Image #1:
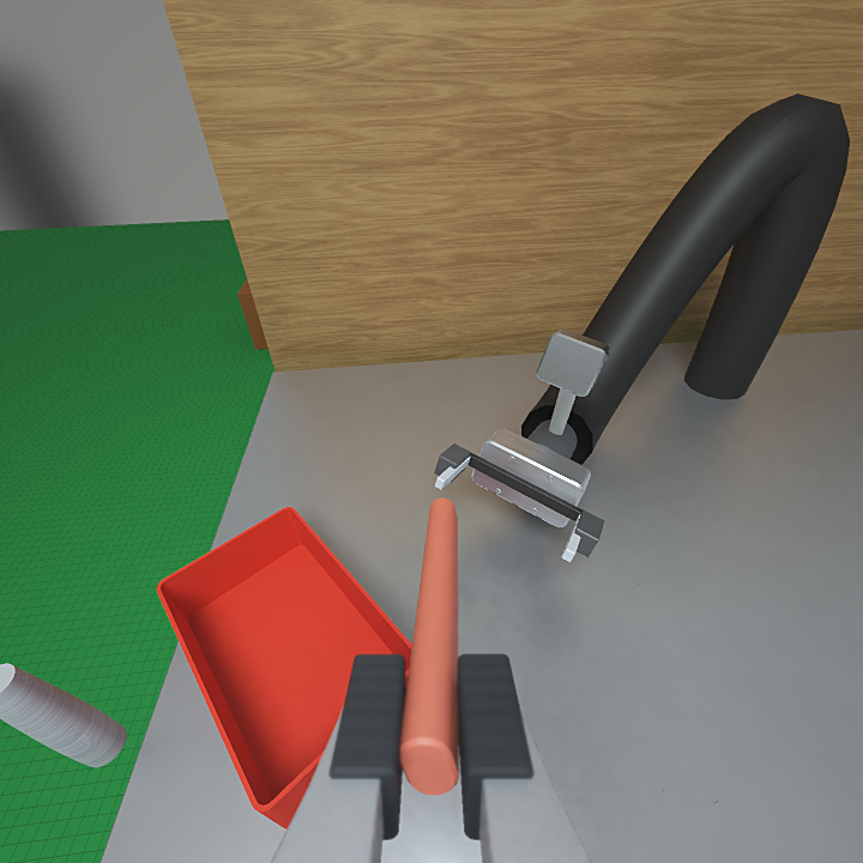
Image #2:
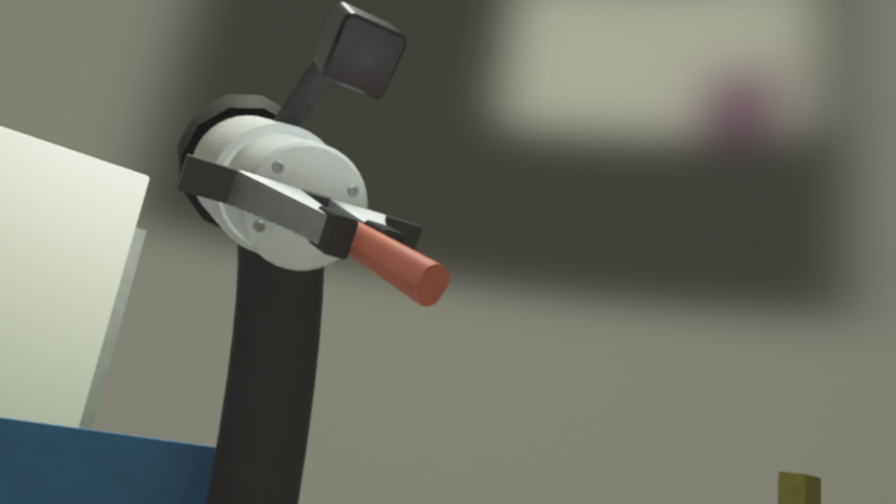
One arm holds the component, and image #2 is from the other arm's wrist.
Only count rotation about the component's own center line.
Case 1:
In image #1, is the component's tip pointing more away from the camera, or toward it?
away
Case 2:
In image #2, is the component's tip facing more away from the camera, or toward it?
toward
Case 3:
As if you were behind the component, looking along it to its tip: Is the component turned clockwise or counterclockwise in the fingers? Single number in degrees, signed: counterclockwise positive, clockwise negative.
+15
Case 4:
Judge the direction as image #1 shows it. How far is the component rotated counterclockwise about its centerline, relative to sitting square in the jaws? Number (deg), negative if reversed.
+15
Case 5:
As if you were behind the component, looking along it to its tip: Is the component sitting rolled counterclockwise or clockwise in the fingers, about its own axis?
counterclockwise
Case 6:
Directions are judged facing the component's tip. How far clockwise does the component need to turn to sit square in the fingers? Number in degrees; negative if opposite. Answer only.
-15
